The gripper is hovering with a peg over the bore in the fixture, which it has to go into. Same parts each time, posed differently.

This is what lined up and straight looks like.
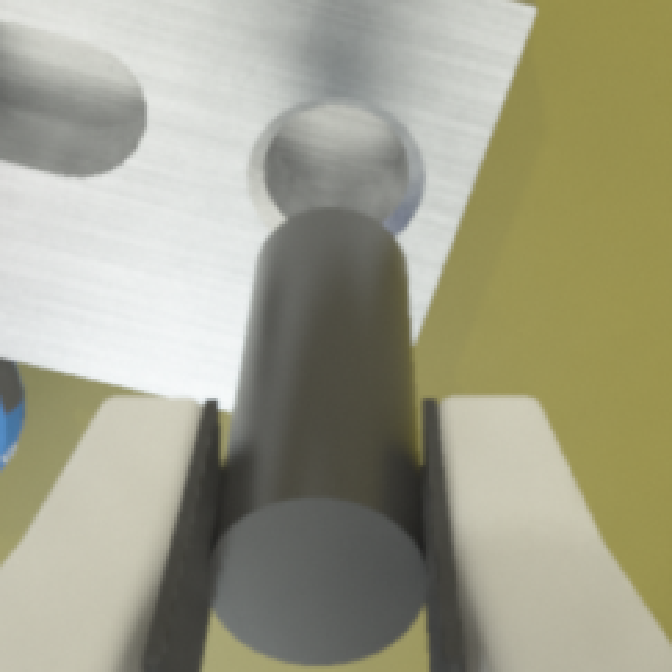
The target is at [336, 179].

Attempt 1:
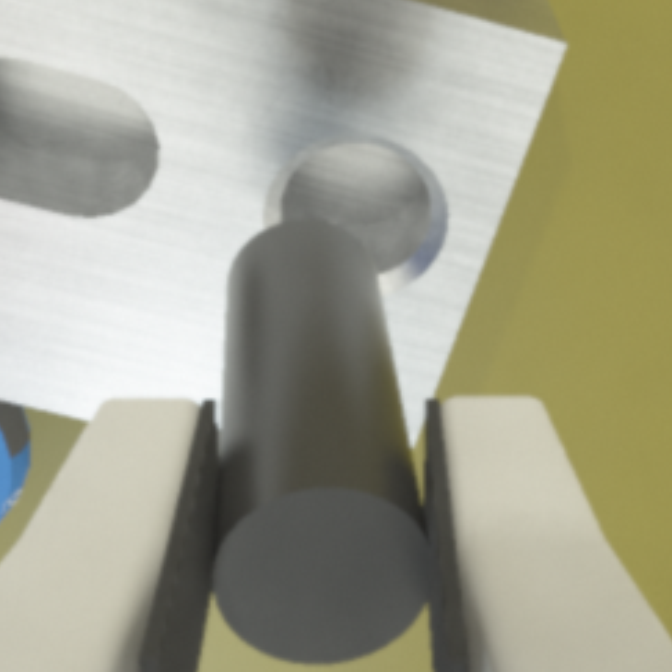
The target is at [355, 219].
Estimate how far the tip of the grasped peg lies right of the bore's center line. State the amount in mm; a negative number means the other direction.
-6

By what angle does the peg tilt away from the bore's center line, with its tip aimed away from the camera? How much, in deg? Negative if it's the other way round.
3
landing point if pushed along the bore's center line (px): [309, 217]

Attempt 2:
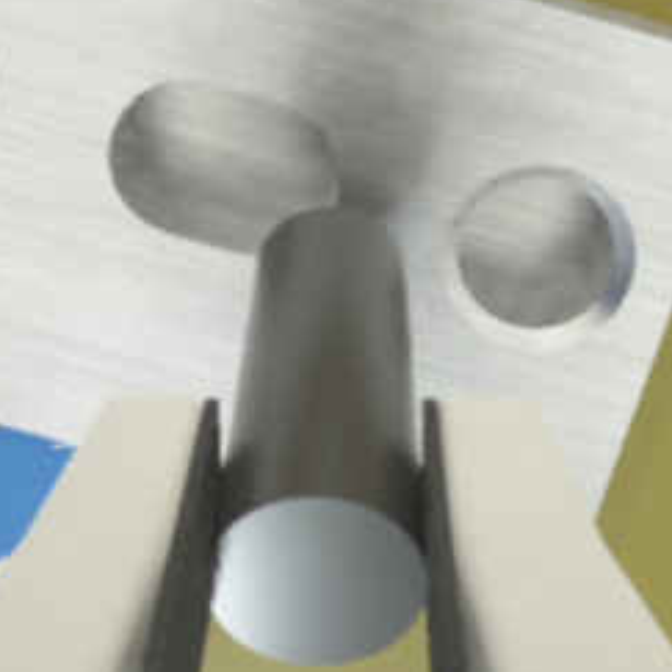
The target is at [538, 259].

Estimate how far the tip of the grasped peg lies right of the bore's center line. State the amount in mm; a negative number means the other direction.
-24

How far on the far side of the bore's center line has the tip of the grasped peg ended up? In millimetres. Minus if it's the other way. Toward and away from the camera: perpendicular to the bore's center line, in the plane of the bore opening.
-5

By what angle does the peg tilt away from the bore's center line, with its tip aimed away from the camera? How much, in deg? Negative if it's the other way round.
-12
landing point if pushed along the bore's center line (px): [334, 249]

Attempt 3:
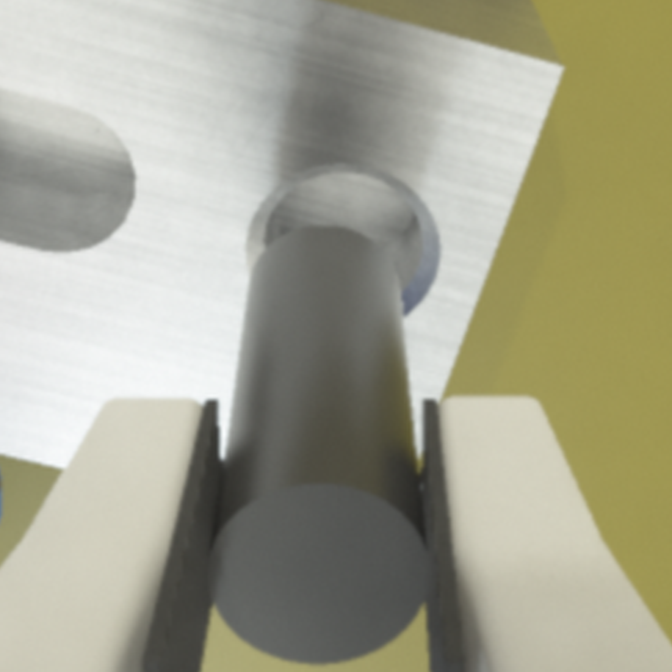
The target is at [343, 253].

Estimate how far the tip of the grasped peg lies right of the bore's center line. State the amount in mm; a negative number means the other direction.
-2

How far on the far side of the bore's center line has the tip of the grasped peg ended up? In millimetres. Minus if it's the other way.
1

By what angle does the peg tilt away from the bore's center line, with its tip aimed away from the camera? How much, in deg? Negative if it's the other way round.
2
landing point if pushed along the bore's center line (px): [325, 259]
